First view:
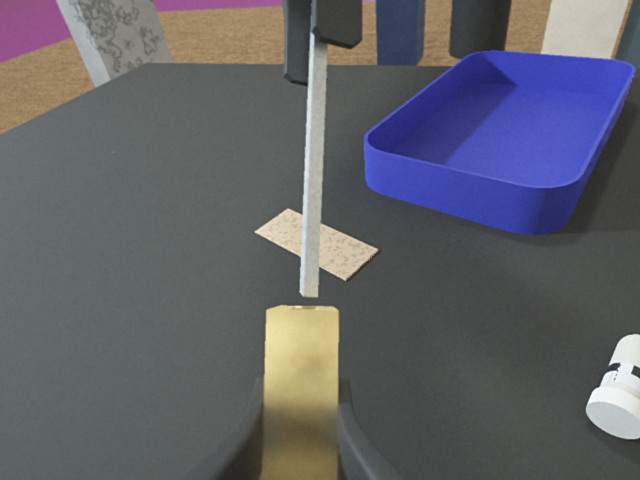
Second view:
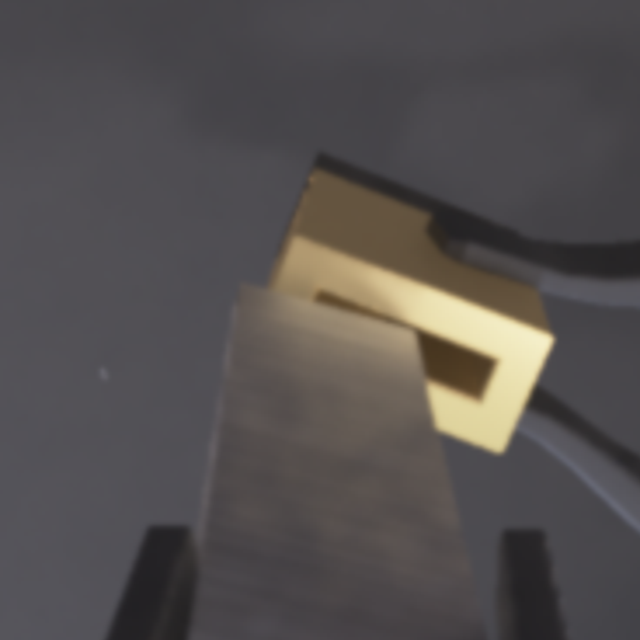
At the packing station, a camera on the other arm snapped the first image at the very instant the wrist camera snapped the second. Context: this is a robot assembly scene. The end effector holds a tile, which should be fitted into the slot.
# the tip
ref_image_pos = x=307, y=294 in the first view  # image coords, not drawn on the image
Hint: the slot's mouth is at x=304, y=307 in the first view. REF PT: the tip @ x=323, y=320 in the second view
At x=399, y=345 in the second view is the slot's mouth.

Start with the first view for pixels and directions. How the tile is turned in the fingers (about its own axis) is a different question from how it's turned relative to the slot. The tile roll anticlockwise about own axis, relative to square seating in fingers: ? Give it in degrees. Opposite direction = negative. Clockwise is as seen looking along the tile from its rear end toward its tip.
-17

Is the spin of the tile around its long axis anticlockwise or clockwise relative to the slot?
anticlockwise

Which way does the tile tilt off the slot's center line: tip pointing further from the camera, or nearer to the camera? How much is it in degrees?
further, 4 degrees

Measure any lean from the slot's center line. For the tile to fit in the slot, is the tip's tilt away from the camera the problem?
Yes

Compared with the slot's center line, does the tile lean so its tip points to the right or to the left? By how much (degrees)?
left, 1 degree

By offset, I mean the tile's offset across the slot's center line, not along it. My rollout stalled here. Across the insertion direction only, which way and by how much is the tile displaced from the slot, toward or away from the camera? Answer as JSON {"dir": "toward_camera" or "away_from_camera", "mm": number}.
{"dir": "away_from_camera", "mm": 11}
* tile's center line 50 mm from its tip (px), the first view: x=314, y=133
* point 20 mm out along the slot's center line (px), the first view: x=306, y=236
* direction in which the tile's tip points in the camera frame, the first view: [-0.04, 1.00, -0.07]
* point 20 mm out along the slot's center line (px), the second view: x=399, y=403
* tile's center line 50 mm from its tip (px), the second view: x=331, y=492
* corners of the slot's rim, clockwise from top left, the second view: x=318, y=288, x=497, y=359, x=479, y=401, x=301, y=331
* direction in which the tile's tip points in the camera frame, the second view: [-0.06, -0.15, 0.99]
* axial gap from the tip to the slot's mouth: 4 mm
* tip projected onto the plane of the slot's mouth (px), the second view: x=325, y=311
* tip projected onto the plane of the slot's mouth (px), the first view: x=307, y=306
